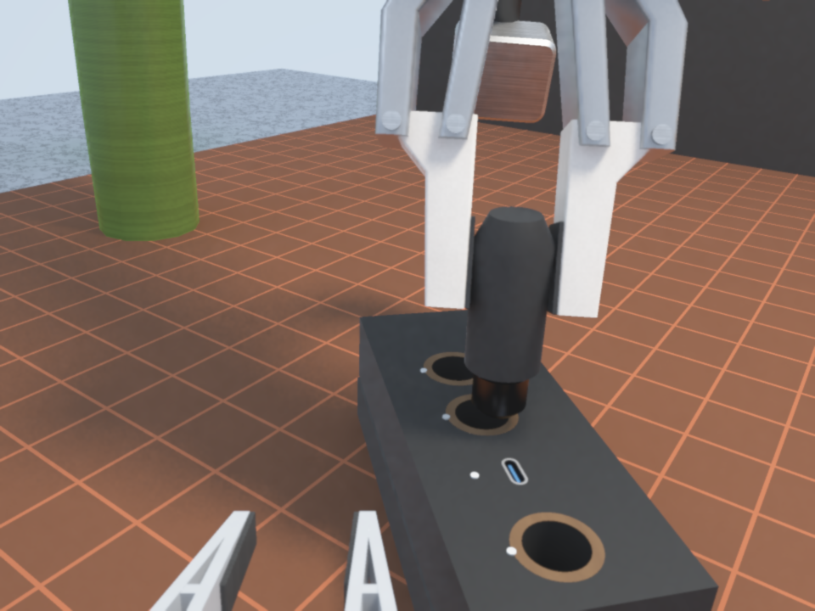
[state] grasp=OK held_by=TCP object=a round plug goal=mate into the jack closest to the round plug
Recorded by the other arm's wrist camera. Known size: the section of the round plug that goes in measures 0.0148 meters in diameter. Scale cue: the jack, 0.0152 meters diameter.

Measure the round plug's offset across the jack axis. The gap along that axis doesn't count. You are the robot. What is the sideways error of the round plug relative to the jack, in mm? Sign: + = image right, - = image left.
+4 mm
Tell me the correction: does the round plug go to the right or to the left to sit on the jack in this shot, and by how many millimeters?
To the left, 4 millimeters
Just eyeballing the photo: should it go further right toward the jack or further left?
It should go further left.
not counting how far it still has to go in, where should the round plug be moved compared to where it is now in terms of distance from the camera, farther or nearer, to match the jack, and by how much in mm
farther, 3 mm
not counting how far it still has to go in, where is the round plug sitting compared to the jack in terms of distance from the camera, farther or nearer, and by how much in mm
nearer, 3 mm
